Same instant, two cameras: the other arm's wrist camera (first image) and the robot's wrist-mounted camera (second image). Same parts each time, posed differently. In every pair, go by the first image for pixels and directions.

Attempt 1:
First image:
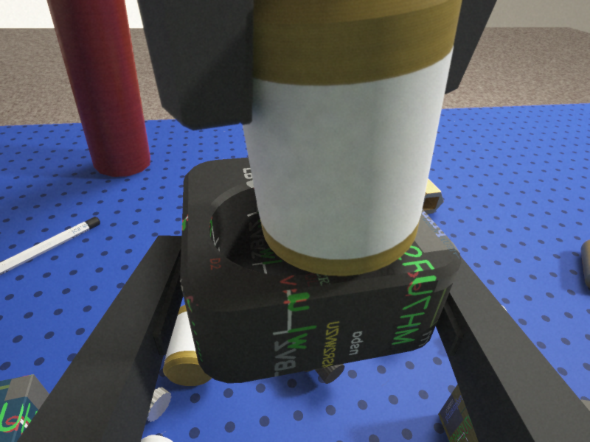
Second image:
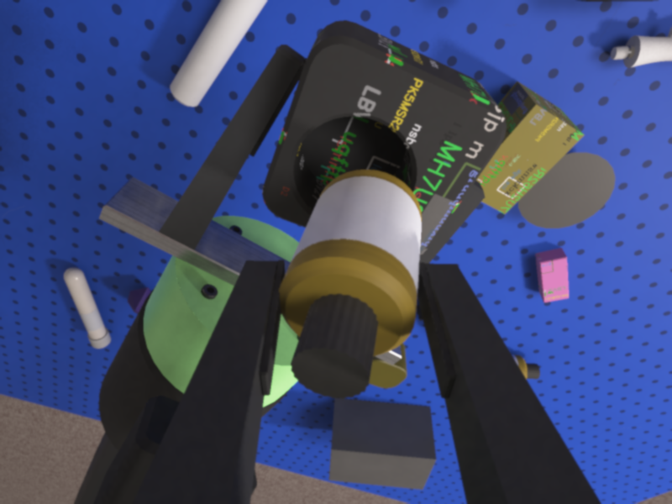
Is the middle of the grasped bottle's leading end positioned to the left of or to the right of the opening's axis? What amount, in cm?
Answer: right, 0.92 cm
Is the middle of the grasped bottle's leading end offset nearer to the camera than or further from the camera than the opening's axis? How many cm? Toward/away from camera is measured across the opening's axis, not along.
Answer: nearer, 0.40 cm
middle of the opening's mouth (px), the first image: (286, 217)
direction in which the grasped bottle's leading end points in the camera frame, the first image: [0.09, 0.75, 0.66]

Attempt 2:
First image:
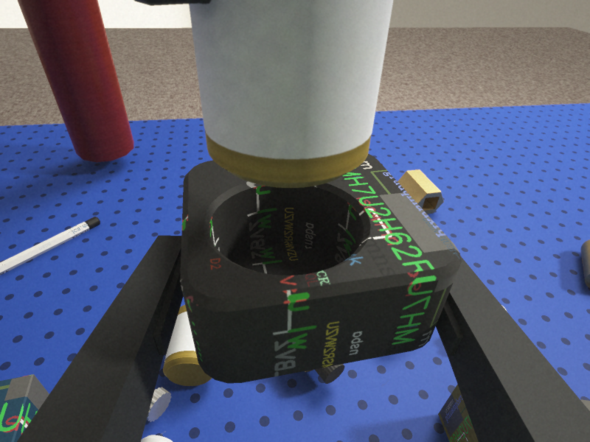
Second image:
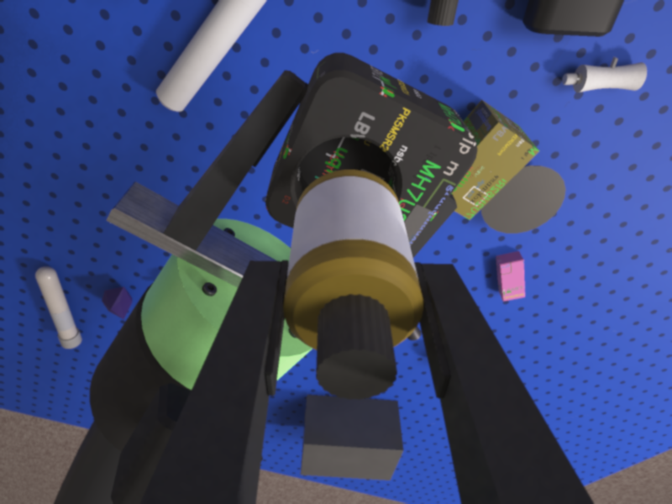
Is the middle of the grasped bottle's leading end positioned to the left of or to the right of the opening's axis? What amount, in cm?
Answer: 0.00 cm
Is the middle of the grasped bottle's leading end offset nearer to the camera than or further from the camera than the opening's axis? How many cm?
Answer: 0.00 cm
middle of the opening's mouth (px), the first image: (286, 217)
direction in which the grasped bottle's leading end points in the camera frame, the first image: [-0.02, 0.80, 0.59]

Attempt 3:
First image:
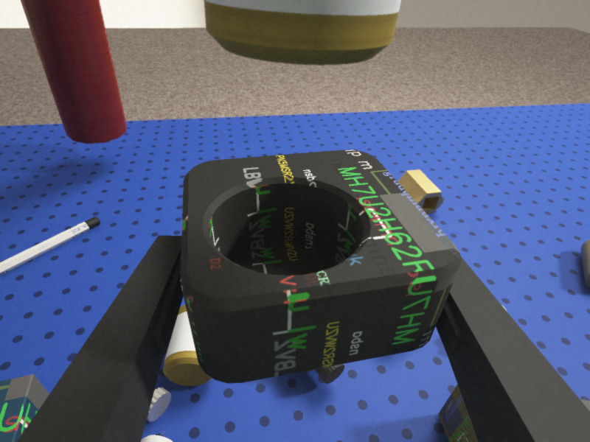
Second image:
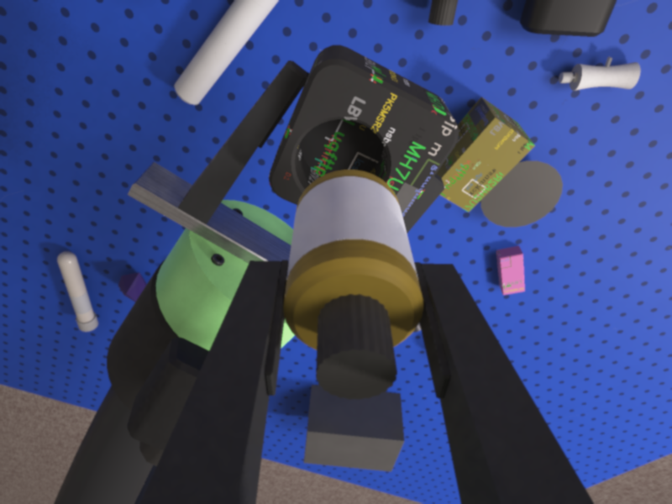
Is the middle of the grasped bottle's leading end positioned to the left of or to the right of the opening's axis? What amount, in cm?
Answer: right, 0.12 cm
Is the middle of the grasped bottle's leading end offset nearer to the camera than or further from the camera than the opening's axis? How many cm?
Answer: further, 0.20 cm
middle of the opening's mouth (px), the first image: (286, 217)
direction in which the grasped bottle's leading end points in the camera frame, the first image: [-0.05, 0.81, 0.58]

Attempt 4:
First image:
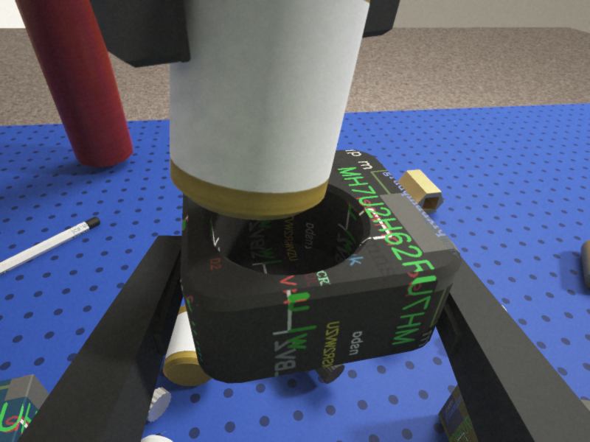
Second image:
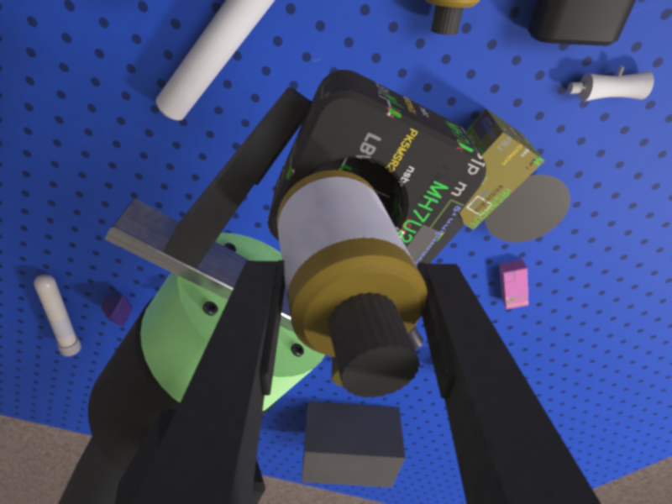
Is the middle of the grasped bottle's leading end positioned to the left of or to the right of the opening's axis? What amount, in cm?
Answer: left, 0.66 cm
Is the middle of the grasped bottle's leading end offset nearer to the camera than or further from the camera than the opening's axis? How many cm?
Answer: nearer, 0.11 cm
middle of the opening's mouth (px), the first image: (286, 217)
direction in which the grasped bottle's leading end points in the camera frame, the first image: [-0.16, 0.86, 0.49]

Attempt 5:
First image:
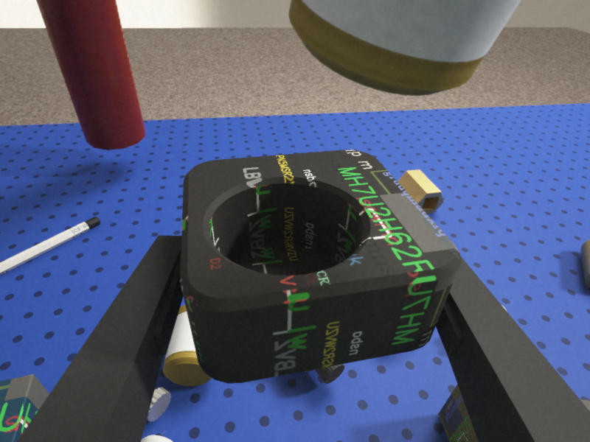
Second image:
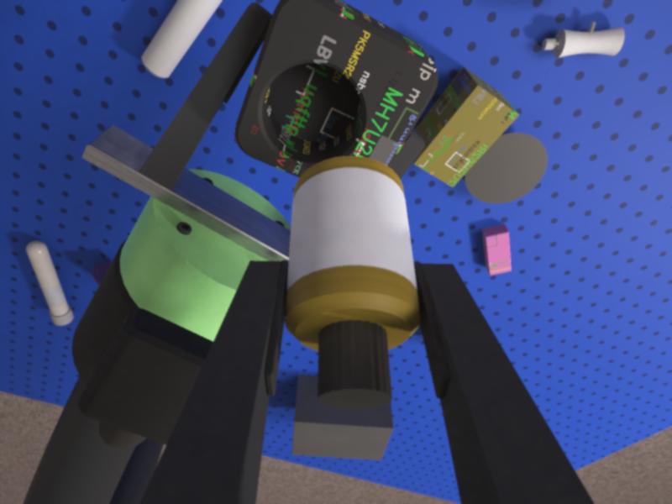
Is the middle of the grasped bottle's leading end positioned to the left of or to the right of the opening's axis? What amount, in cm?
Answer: right, 1.19 cm
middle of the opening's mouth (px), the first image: (286, 217)
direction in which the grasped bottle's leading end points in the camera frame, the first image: [-0.21, 0.62, 0.76]

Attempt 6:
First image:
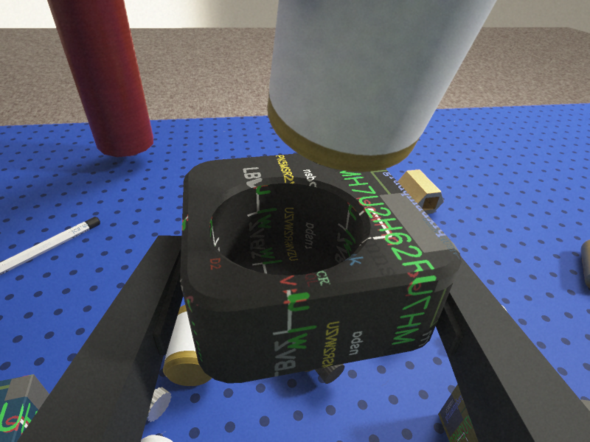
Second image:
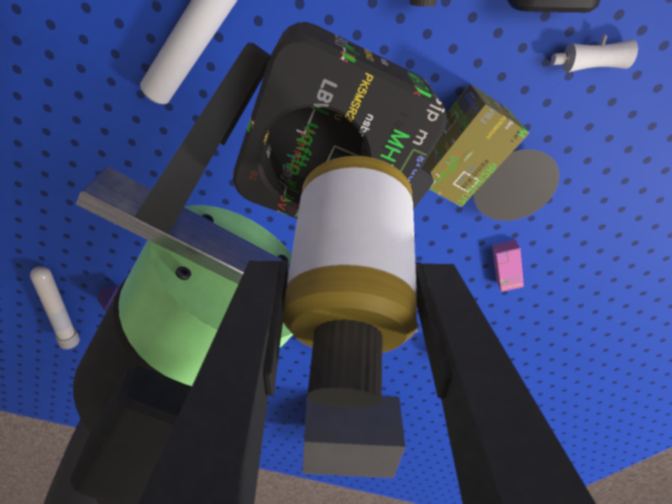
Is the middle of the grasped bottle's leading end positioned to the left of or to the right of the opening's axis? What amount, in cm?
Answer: right, 0.84 cm
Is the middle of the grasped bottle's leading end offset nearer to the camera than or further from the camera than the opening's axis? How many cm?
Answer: further, 0.67 cm
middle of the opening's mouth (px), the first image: (286, 217)
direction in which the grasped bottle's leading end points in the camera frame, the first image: [-0.14, 0.58, 0.80]
